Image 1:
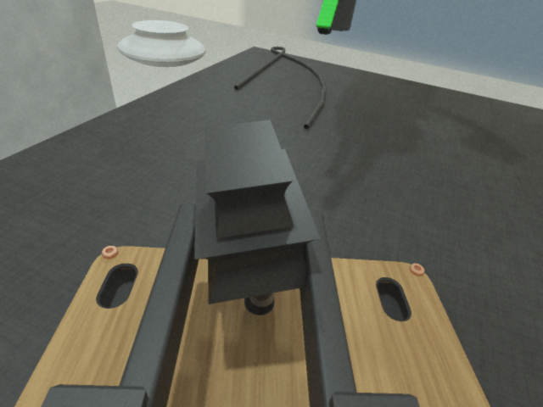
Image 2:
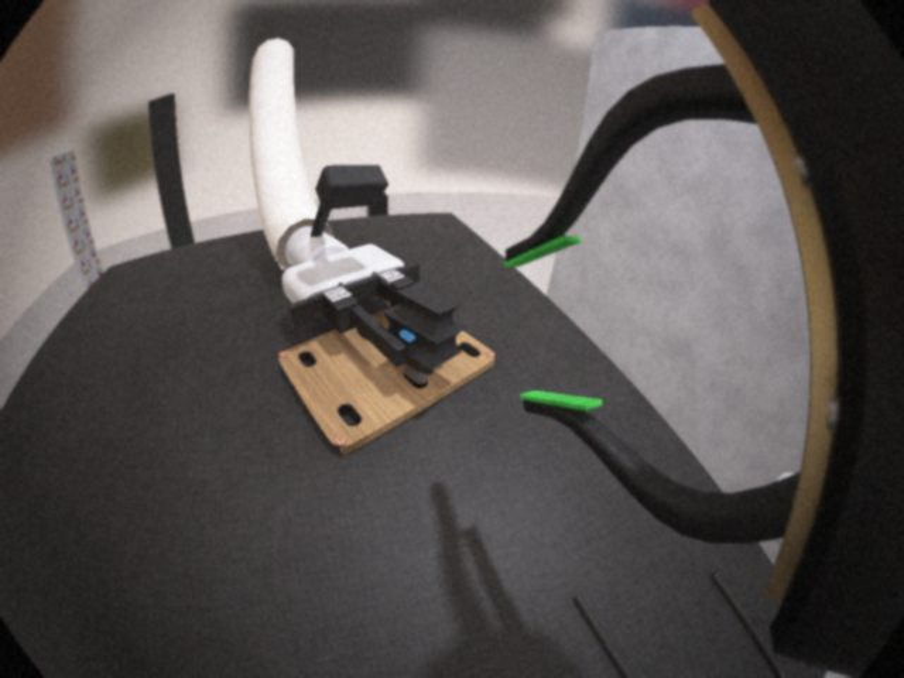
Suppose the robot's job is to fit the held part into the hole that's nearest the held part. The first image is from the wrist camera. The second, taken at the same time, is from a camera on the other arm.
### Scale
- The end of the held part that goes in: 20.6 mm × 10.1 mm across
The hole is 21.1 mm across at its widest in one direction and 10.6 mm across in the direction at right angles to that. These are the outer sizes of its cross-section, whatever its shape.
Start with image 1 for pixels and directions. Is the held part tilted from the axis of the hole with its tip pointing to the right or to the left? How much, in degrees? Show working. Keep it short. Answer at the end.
Tip at (260, 287)
50 mm back along its center line: (248, 192)
If it were straight, that would be at (271, 192)
The difference has a component of 22.8 px to the left
At about 3.07 px/mm, that's 22.8 / 3.07 = 7.4 mm
Its rear end leans asin(7.4 / 50) = 9° that way, so its tip points to the right
Answer: 9 deg right

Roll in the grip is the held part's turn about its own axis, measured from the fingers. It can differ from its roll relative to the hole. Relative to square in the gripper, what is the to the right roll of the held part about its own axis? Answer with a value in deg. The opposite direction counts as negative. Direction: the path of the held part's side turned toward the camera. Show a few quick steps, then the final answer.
Across its tip, its midline runs from (249, 289) to (271, 285)
Square in the fingers, that would run from (249, 287) to (271, 286)
So it's rolled about 9° to the right
Answer: 9

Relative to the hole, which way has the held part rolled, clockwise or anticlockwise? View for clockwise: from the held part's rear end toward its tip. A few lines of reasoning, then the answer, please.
Across its tip, its midline runs from (249, 289) to (271, 285)
Matched to the hole, that would run from (249, 287) to (271, 286)
So it's rolled about 9° anticlockwise
Answer: anticlockwise

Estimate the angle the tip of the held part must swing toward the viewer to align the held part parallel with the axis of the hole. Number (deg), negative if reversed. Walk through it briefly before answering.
If it were straight, the held part would be seen about 37° from end-on
It's seen about 37° from end-on
Its rear end leans 37 - 37 = 0°
Answer: 0

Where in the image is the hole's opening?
(259, 291)

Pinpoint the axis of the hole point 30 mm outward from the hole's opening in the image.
(265, 242)

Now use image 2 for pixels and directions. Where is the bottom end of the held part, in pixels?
(415, 376)

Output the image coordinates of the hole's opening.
(415, 379)

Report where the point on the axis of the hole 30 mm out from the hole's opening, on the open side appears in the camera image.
(415, 348)

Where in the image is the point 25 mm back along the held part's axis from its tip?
(419, 349)

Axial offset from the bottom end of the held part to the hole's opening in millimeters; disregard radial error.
3.0 mm

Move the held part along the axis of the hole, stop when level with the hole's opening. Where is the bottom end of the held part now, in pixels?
(415, 379)

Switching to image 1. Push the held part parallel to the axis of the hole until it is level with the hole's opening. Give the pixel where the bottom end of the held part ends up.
(260, 291)
